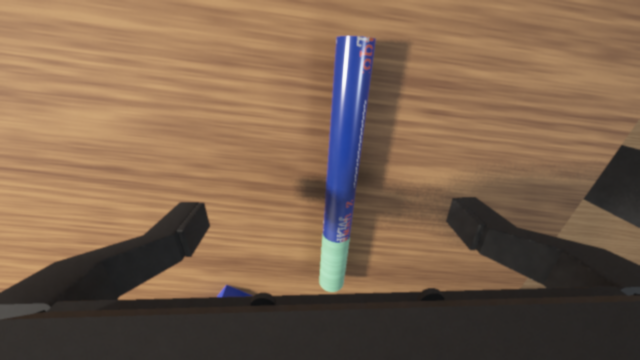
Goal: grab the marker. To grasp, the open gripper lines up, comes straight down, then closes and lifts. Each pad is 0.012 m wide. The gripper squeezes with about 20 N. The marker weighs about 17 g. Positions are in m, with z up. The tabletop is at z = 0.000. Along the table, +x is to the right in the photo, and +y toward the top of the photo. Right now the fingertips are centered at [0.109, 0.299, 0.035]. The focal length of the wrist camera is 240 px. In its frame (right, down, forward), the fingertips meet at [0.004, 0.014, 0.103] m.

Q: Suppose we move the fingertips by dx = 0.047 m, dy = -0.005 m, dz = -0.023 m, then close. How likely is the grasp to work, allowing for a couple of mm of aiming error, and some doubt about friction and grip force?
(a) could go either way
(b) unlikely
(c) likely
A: a

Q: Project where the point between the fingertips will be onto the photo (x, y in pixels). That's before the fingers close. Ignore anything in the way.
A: [415, 193]

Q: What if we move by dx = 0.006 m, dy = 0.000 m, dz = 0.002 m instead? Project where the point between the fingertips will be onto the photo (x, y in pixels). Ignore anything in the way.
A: [343, 215]

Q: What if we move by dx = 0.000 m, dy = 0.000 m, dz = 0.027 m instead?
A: [335, 258]

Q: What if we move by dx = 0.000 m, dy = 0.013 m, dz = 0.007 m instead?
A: [331, 193]
